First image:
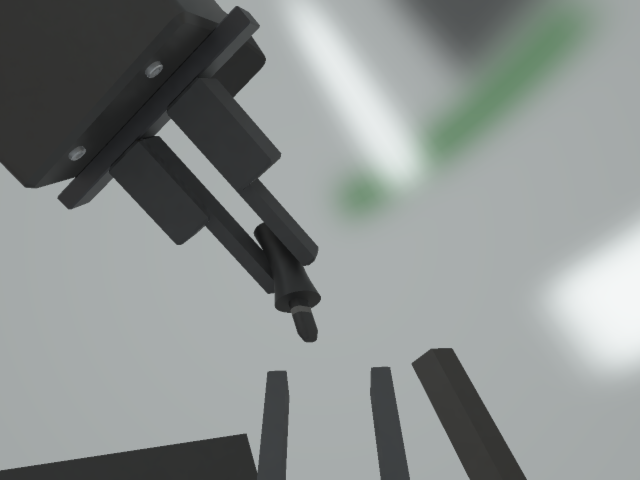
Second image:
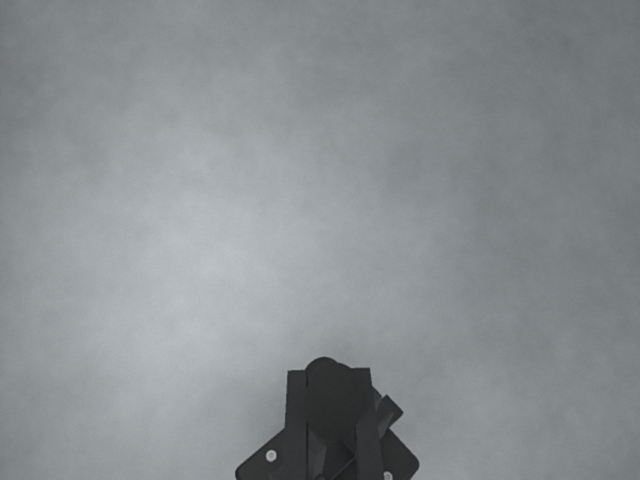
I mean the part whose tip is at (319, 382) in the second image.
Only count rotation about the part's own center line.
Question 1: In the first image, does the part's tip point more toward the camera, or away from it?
toward

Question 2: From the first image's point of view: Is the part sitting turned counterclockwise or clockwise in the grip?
counterclockwise

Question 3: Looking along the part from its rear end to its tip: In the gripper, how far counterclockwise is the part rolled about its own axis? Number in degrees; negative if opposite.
-10

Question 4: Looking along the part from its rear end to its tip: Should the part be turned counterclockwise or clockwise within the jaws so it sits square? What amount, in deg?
counterclockwise, 10°

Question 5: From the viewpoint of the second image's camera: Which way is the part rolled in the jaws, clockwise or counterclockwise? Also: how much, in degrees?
clockwise, 10°
